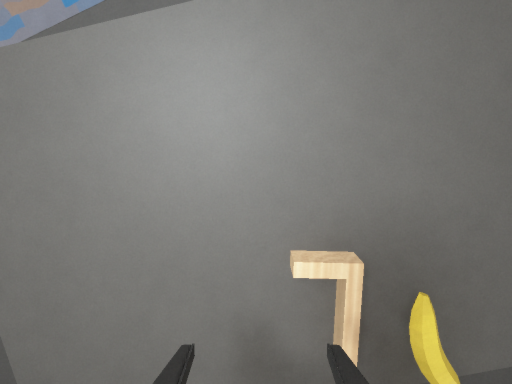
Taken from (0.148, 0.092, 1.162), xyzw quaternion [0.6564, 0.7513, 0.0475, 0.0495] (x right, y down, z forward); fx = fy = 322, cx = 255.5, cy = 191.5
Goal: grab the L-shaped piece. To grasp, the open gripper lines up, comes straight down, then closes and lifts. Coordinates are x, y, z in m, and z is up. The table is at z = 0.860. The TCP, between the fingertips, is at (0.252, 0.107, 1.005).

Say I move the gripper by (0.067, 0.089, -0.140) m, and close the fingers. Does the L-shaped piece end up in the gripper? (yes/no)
yes
